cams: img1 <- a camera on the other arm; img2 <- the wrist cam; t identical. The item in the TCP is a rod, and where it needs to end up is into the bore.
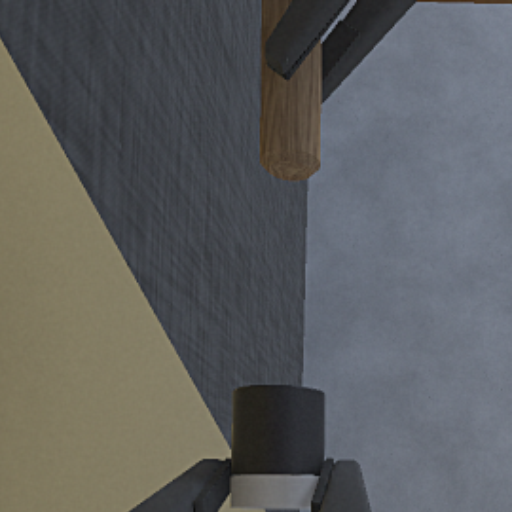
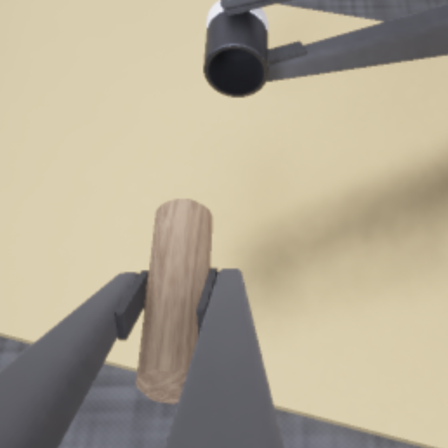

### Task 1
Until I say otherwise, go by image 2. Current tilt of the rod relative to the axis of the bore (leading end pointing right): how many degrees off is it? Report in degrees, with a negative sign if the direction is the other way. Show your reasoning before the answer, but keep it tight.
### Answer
Leading end at (184,212)
50 mm back along its center line: (170,388)
If it were straight, that would be at (168,387)
The difference has a component of 1.4 px right
At about 4.72 px/mm, that's 1.4 / 4.72 = 0.3 mm
Its rear end leans asin(0.3 / 50) = 0° that way
Final answer: 0

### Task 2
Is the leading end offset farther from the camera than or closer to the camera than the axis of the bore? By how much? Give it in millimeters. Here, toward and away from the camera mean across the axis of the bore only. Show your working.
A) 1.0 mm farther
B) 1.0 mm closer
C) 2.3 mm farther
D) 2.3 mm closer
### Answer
Image 2: leading end at (184,212), bore at (236,72)
Image 1: leading end at (290,171), bore at (279,391)
Let g be the gap along the axis, d the offset away from image 2's camera, and s the offset to the right in image 2
s ≈ -11.9 mm
In image 2 it looks 35.8 mm out along the axis: 0.61 g + 0.79 d + 0.04 s = 35.8
In image 1 it looks 54.0 mm out along the axis: 0.99 g - 0.05 d + 0.15 s = 54.0
Solving: g = 56.5 mm, d = 2.3 mm
Final answer: C
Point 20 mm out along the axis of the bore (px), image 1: (281,303)
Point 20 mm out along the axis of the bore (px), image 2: (234,115)
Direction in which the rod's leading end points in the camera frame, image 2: [-0.05, -0.81, 0.59]
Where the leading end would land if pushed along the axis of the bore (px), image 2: (197,74)
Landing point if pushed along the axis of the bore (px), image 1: (286,399)

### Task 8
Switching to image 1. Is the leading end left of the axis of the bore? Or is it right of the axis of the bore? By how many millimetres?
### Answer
1.5 mm right
